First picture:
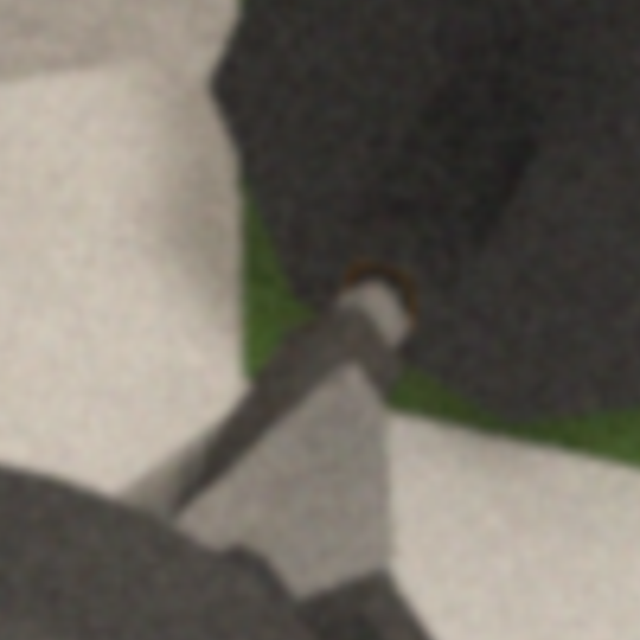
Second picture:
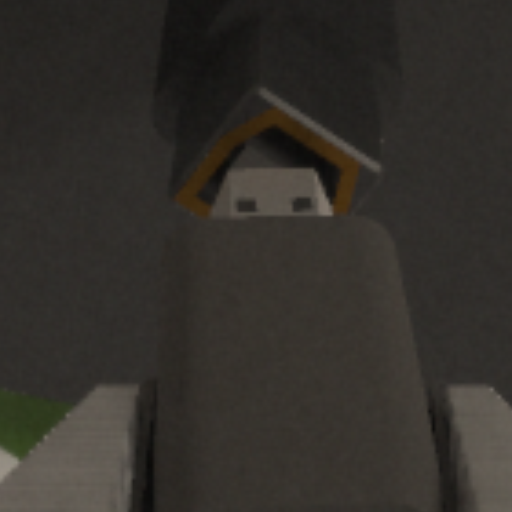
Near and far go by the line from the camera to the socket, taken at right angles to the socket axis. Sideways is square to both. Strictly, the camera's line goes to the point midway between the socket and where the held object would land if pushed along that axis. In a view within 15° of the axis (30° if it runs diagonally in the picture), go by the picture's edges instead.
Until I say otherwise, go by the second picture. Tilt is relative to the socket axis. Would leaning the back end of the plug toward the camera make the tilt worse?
Yes
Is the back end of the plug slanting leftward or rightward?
It slants rightward.
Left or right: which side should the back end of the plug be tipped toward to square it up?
Left
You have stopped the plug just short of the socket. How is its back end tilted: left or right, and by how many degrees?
Right, 2.6°
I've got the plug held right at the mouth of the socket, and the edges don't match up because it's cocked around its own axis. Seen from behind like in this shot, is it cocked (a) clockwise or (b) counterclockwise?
b
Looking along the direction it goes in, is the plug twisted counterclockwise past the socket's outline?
Yes.
